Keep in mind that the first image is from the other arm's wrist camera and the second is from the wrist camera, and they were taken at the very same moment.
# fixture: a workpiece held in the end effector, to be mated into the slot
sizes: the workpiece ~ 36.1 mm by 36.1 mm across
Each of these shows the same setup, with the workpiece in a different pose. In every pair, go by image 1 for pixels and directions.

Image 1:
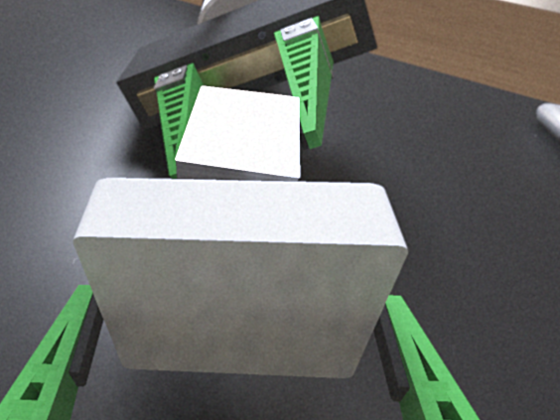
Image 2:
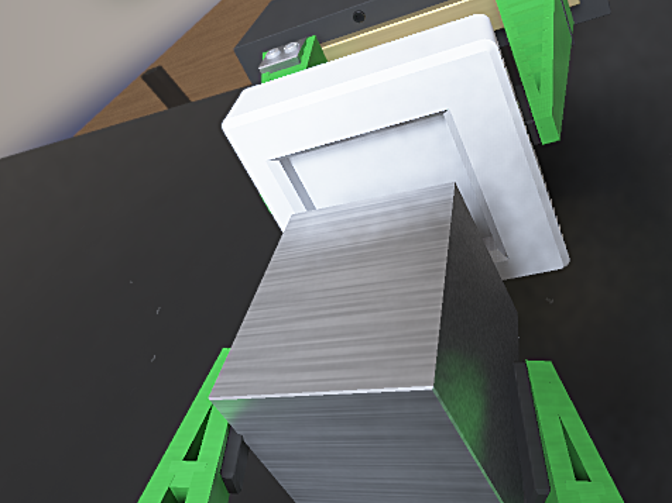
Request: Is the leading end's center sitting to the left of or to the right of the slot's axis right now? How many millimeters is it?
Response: 4.7 mm left
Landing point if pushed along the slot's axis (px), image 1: x=232, y=260

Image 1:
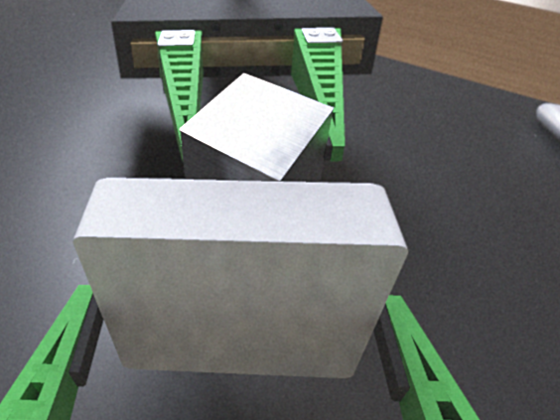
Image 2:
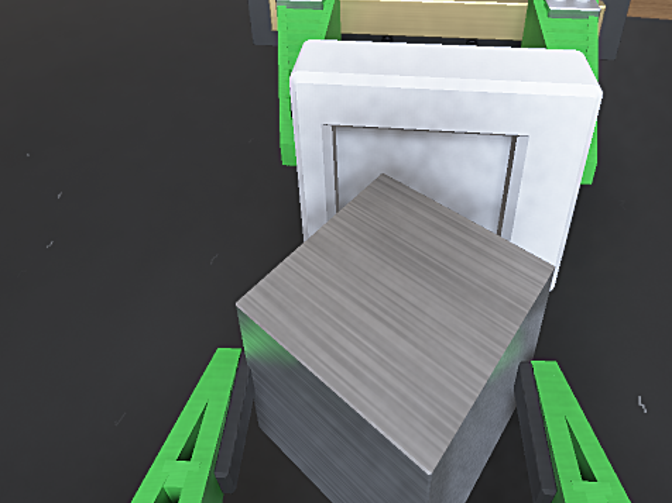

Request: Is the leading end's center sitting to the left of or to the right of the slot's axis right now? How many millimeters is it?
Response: 7.1 mm left
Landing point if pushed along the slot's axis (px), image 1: x=223, y=256

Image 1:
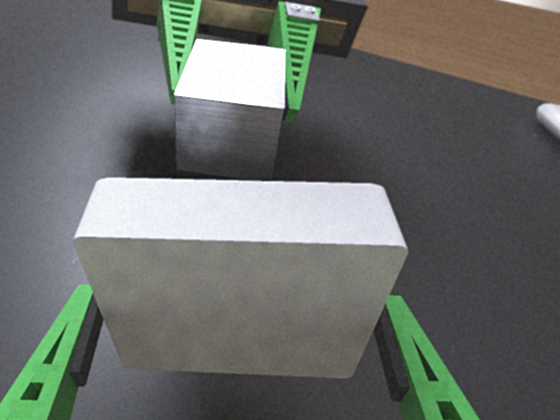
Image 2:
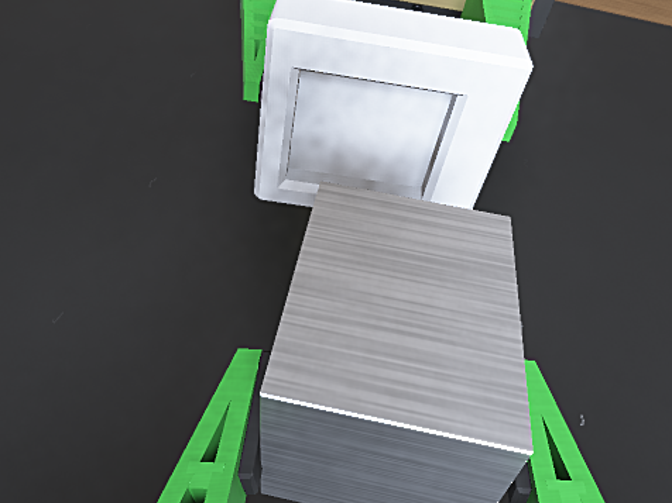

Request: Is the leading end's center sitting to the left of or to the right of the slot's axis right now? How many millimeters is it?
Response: 7.8 mm left
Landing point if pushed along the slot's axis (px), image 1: x=220, y=244

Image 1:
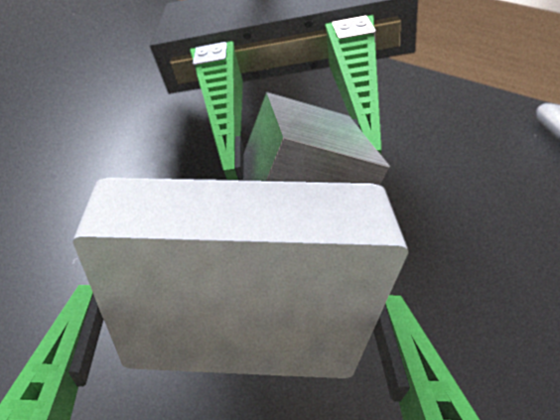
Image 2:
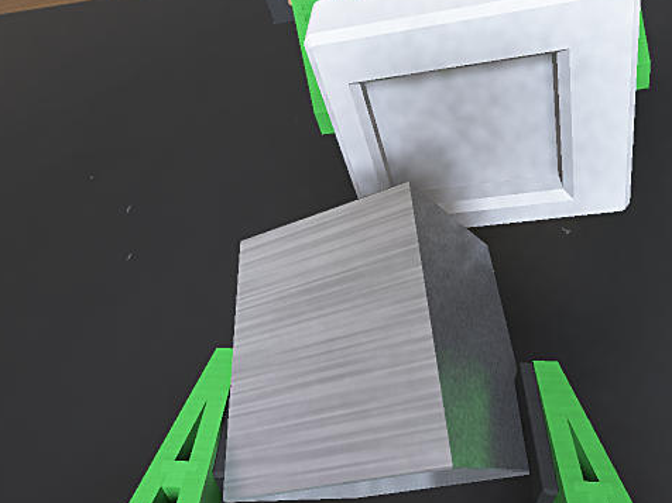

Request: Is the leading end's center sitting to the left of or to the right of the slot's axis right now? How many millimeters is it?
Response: 21.8 mm right
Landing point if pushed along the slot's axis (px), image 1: x=329, y=266
